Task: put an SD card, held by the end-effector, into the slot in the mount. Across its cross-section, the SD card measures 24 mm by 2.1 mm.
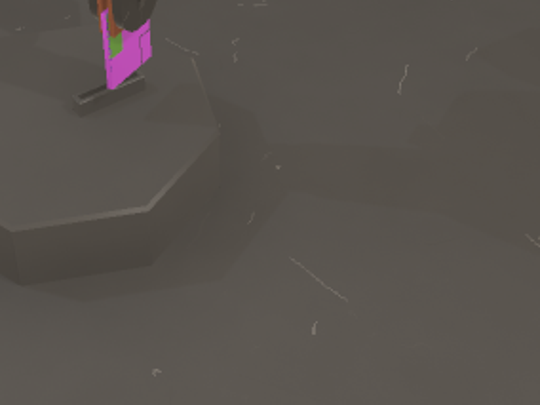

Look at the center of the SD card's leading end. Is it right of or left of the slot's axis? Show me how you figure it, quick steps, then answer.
Leading end at x=130, y=72, slot at x=108, y=85
Gap along the axis ≈ 6.2 mm
Pushed straight in, it lands at x=130, y=85
Its miss has a component of 22.4 px right
Scale that way ≈ 2.72 px/mm
Offset = 22.4 / 2.72 = 8.2 mm
So: Right

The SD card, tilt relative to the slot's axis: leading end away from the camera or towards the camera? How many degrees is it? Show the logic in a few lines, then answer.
If it were straight, the SD card would be seen about 52° from end-on
It's seen about 54° from end-on
Its back end leans 54 - 52 = 2° away from the camera, so its leading end points towards the camera
So: Towards, 2°

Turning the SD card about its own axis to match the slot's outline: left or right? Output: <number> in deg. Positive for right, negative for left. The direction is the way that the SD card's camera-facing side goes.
-22

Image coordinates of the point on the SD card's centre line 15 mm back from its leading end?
x=127, y=38

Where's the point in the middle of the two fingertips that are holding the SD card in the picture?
x=125, y=20

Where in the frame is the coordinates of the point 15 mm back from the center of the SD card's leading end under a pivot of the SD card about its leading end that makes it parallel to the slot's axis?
x=128, y=38

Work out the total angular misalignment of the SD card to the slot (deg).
2°
